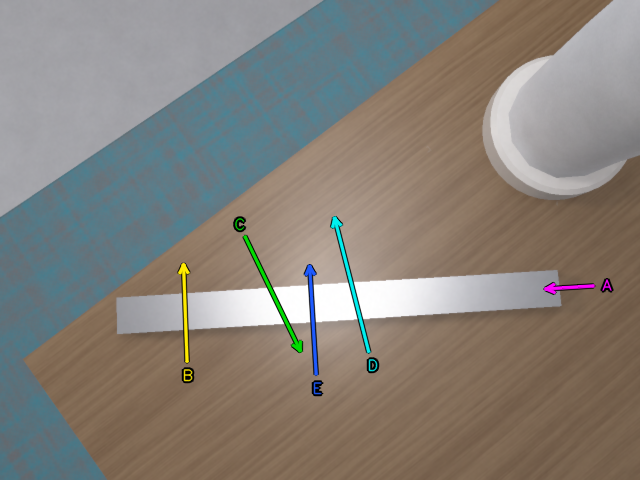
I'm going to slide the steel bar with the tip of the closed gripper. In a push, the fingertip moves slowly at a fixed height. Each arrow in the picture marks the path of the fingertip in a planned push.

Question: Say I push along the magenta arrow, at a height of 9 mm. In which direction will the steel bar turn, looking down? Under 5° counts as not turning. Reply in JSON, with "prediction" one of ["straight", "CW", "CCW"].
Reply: {"prediction": "straight"}
